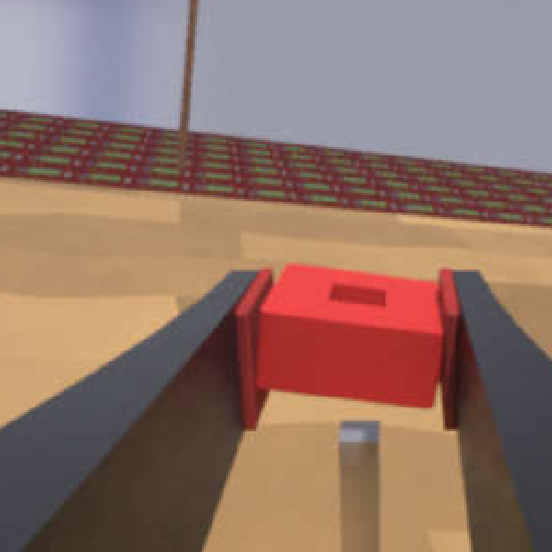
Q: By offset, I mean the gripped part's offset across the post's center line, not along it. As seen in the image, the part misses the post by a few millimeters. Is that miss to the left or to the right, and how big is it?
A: To the left, 1.4 mm

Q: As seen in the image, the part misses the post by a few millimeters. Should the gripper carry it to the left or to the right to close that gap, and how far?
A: To the right, 1.4 mm

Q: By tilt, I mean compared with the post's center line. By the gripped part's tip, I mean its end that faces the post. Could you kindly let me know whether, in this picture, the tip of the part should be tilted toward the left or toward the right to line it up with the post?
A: The tip should be tilted toward the right.

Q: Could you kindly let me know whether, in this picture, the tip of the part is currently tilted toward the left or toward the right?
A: The tip is tilted toward the left.

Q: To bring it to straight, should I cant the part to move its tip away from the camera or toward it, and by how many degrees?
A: Tip away from the camera, 3°

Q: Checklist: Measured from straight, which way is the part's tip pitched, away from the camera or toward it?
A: The tip is pitched 3° toward the camera.

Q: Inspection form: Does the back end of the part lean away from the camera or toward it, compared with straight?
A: The back end leans 3° away from the camera.

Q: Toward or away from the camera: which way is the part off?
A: Toward the camera
